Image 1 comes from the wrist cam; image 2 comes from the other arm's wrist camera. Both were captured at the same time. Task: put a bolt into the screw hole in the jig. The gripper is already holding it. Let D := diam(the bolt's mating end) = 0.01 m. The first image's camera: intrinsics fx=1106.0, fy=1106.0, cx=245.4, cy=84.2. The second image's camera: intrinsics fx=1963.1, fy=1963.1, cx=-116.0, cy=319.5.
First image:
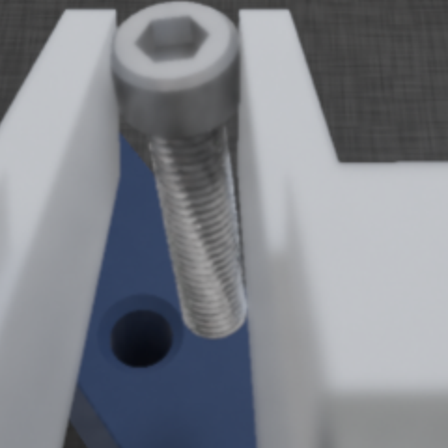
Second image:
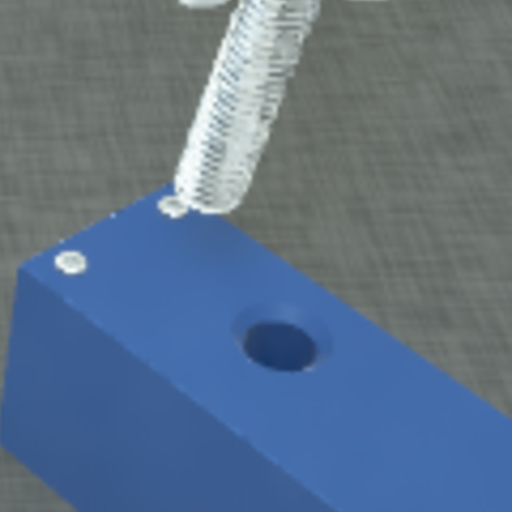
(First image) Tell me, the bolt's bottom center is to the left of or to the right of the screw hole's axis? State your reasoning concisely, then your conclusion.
Bottom at (215, 312), screw hole at (140, 333)
Gap along the axis ≈ 21.5 mm
Pushed straight in, it lands at (217, 372)
Its miss has a component of 72.5 px to the right
Scale that way ≈ 5.98 px/mm
Offset = 72.5 / 5.98 = 12.1 mm
So: Right
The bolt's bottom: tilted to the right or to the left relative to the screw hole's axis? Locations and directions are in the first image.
Right
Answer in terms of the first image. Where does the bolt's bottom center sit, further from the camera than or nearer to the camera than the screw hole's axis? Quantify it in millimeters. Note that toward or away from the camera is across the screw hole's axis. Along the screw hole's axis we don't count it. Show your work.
The first image: bottom at (215, 312), screw hole at (140, 333)
The second image: bottom at (207, 190), screw hole at (282, 336)
Let g be the gap along the axis, d the offset away from the first image's camera, and s the offset to the right in the first image
s ≈ 12.1 mm
In the first image it looks 1.0 mm out along the axis: 0.45 g + 0.89 d - 0.06 s = 1.0
In the second image it looks 17.2 mm out along the axis: 0.75 g - 0.57 d - 0.32 s = 17.2
Solving: g = 21.4 mm, d = -8.9 mm
So: 8.9 mm nearer
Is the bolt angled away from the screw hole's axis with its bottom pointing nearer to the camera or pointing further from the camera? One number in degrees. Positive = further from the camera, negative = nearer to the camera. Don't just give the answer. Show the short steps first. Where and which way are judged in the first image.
If it were straight, the bolt would be seen about 27° from end-on
It's seen about 35° from end-on
Its rear end leans 35 - 27 = 8° further from the camera, so its bottom points nearer to the camera
So: -8
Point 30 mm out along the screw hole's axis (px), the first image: (126, 242)
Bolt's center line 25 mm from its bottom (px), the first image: (198, 204)
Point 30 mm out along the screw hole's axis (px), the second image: (323, 173)
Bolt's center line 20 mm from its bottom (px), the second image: (247, 86)
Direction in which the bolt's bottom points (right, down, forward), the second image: [-0.13, 0.64, 0.76]
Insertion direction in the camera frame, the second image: [-0.05, 0.73, 0.68]
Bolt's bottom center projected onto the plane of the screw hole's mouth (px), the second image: (183, 304)
